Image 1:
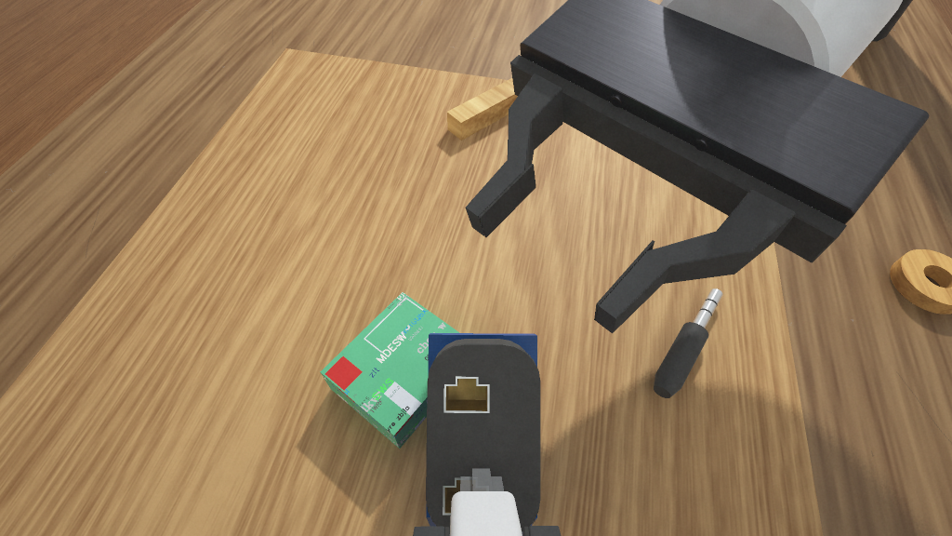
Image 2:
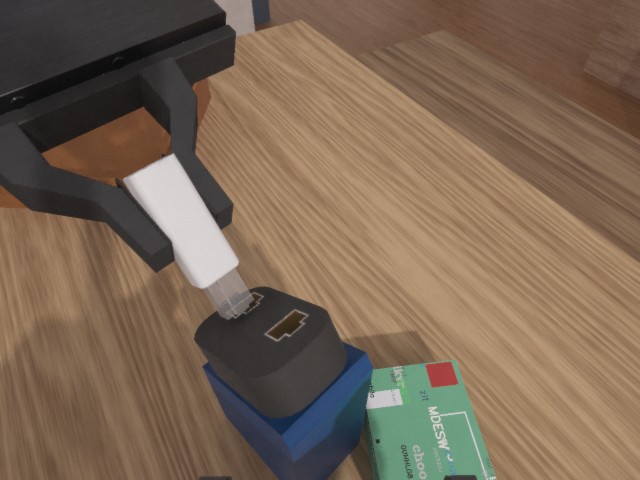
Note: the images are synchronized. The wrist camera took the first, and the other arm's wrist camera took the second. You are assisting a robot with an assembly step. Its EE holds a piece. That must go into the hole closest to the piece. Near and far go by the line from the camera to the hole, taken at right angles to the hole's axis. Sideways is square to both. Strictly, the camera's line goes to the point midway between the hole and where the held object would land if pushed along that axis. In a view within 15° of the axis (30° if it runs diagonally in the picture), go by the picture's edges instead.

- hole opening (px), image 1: [465, 500]
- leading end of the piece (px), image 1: [480, 487]
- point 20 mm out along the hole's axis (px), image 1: [464, 534]
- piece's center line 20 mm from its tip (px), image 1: [483, 526]
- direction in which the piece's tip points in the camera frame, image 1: [-0.03, -0.01, 1.00]
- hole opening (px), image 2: [245, 304]
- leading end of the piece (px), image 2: [237, 308]
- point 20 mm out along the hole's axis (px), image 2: [219, 260]
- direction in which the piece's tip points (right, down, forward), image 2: [0.42, 0.84, 0.35]
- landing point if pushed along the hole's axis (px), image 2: [241, 314]
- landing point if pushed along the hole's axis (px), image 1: [480, 483]

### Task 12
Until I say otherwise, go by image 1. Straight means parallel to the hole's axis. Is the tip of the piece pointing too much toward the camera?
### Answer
Yes

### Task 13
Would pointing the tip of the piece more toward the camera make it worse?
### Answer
Yes

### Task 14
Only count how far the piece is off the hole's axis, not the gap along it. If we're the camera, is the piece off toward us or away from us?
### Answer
toward us

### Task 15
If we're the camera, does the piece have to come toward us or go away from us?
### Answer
away from us

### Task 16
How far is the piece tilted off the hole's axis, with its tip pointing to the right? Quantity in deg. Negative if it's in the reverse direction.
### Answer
-1

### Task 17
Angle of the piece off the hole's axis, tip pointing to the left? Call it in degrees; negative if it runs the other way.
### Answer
1

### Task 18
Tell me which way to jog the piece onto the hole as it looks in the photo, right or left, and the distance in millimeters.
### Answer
Left, 4.3 millimeters

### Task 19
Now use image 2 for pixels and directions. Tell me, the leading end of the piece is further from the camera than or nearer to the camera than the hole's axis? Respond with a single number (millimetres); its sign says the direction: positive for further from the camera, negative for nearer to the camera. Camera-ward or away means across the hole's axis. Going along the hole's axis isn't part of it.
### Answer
-5.7

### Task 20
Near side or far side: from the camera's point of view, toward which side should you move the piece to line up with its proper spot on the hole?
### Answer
Far side
